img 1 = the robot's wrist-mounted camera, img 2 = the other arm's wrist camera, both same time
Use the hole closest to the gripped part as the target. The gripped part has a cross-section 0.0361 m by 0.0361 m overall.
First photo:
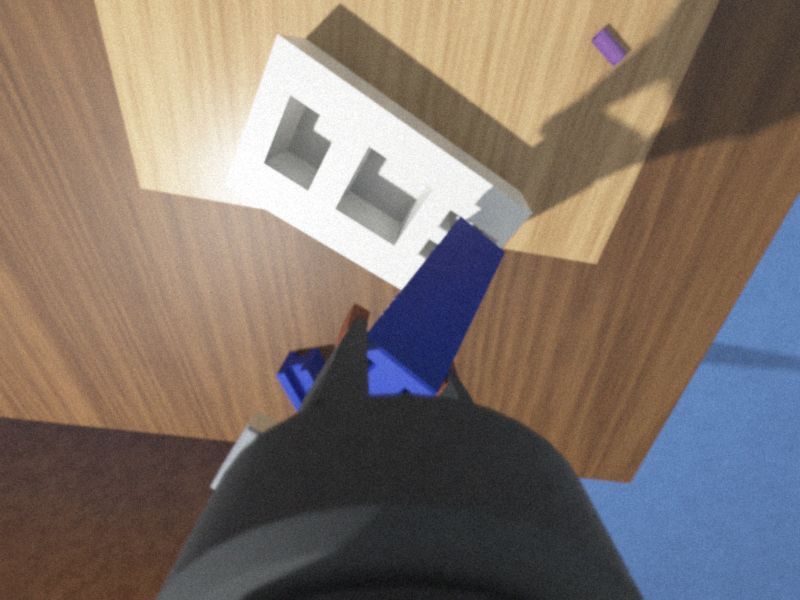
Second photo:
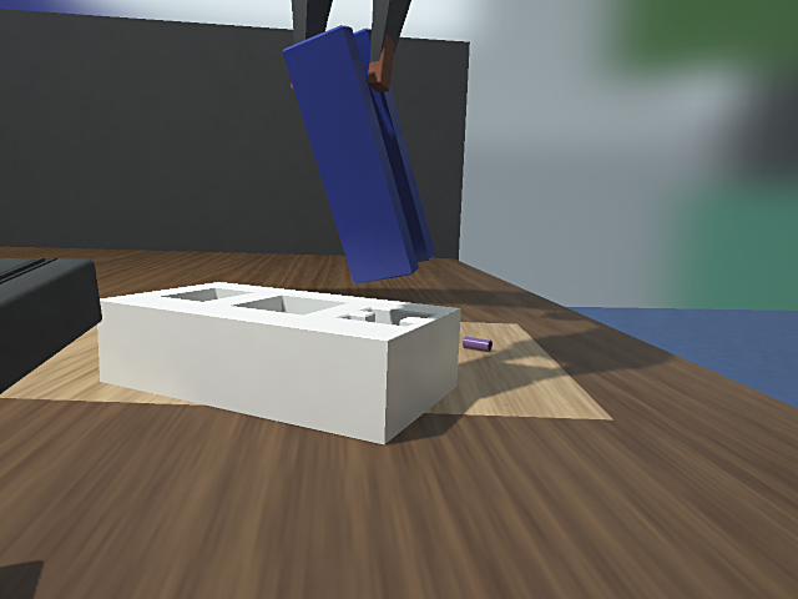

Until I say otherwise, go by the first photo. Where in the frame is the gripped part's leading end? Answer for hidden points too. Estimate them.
(466, 251)

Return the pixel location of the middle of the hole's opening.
(457, 247)

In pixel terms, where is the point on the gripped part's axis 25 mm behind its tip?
(454, 269)

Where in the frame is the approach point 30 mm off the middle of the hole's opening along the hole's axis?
(457, 266)

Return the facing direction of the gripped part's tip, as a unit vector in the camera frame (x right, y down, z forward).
[0.42, -0.54, 0.73]

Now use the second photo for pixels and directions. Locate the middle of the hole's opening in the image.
(387, 315)

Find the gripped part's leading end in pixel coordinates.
(396, 270)

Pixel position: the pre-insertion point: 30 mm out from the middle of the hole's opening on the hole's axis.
(389, 261)

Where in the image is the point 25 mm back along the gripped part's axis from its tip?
(383, 227)

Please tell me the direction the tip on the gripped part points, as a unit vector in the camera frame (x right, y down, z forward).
[0.27, 0.93, 0.25]

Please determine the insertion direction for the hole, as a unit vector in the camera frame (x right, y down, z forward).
[-0.04, 0.99, 0.16]

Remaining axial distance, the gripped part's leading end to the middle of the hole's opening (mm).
25 mm

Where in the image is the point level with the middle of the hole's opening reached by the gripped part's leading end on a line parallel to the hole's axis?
(394, 313)

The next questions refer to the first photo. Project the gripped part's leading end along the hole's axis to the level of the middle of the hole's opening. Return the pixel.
(465, 237)

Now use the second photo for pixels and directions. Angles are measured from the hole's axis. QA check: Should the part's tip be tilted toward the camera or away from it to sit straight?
The tip should be tilted 6° toward the camera.

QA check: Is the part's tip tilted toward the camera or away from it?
The tip is tilted 6° away from the camera.

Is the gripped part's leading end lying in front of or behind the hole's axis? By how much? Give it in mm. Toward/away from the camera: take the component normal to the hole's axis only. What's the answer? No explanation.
9 mm behind

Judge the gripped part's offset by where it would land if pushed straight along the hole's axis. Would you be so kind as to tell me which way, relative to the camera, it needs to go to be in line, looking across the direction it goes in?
Toward the camera

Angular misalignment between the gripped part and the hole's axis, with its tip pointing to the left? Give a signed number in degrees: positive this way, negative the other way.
-18

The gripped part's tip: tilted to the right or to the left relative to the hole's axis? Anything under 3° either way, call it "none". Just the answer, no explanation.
right
